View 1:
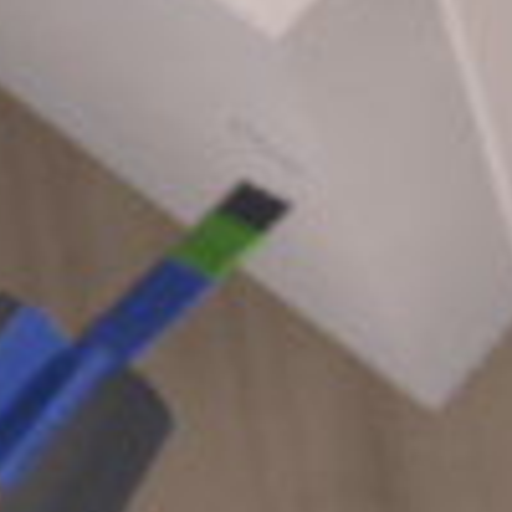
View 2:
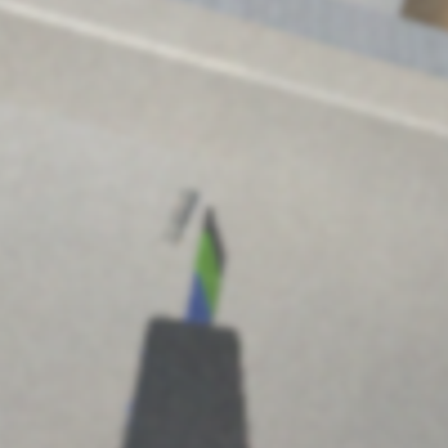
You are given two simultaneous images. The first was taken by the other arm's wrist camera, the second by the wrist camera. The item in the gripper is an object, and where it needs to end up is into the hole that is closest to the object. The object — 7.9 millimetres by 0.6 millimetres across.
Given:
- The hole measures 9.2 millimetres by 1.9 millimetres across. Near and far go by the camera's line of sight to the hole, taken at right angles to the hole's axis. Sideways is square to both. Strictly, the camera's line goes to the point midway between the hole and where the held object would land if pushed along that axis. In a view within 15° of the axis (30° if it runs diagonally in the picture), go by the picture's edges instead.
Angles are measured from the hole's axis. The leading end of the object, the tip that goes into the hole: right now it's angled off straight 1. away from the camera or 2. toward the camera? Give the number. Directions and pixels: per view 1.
1
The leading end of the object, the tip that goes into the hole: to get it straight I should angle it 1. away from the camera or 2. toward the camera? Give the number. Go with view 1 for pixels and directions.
2
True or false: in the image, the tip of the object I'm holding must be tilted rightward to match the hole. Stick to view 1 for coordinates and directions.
False
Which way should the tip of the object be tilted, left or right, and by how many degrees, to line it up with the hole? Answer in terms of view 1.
Left, 3 degrees
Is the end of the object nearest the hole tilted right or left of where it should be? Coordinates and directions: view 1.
right
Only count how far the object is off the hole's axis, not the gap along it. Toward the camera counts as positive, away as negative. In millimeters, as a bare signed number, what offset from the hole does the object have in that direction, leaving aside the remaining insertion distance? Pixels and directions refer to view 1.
-3
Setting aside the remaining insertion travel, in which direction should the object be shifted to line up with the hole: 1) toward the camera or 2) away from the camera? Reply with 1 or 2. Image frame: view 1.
1
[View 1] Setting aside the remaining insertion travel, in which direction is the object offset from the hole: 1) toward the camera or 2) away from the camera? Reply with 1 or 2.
2
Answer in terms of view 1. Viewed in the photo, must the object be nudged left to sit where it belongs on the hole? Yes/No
Yes
